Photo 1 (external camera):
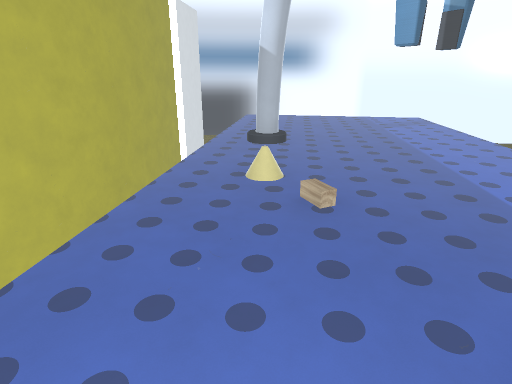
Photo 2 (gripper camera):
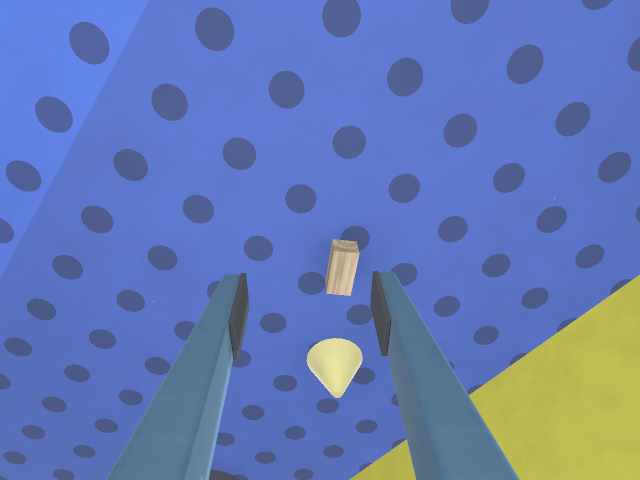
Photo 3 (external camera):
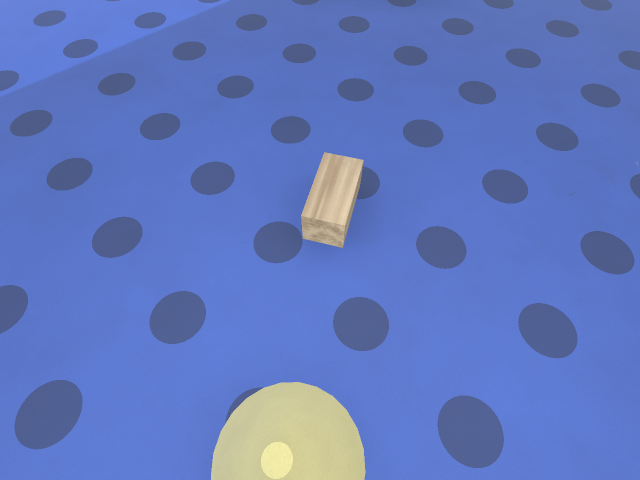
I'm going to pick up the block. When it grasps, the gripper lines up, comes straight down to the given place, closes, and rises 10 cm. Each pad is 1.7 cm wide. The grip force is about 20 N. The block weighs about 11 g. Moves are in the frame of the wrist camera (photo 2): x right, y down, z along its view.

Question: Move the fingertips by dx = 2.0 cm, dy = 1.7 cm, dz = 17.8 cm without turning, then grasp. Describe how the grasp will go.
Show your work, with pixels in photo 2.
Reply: Open fingertips: [308, 283] and [367, 282]
Their height above the table: 1.3 cm
Way in: clear.
The fingers overlap it by 0.7 cm from their tips.
Width at the pads: 2.2 cm
Once gripped, the pads press on it head-on.
Weight: about 11 g
Center of mass: [341, 267], 1.5 cm horizontally from the middle of where it's gripped
The pads can hold that.
Answer: It's held firmly, and lifts cleanly.

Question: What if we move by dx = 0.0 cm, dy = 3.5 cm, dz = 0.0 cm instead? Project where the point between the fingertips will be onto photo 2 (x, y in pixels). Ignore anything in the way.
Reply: [309, 375]

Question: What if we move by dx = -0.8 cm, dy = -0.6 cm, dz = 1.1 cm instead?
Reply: [291, 271]
